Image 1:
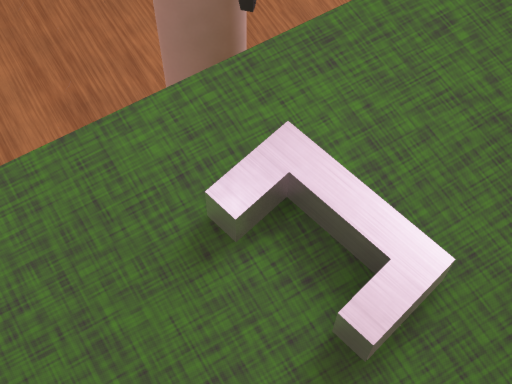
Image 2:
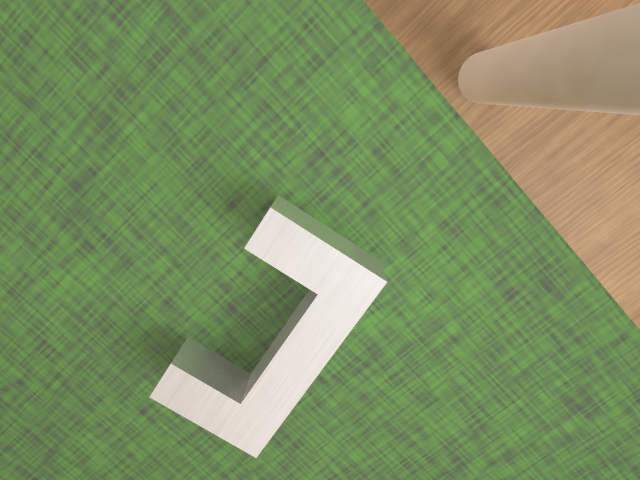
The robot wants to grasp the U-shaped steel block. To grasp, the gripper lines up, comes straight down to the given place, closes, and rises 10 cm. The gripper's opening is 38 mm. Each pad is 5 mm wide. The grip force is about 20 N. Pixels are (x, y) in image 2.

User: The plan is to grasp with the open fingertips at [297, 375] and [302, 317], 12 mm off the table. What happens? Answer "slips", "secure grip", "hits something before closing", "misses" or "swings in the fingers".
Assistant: hits something before closing
